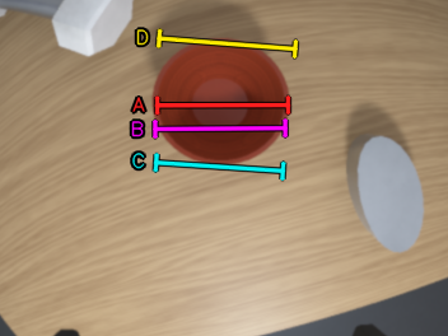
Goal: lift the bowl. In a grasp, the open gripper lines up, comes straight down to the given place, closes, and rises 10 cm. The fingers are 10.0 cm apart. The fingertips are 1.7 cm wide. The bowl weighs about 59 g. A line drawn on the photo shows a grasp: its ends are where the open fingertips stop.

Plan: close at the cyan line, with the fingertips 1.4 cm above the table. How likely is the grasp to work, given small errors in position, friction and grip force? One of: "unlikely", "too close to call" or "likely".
unlikely
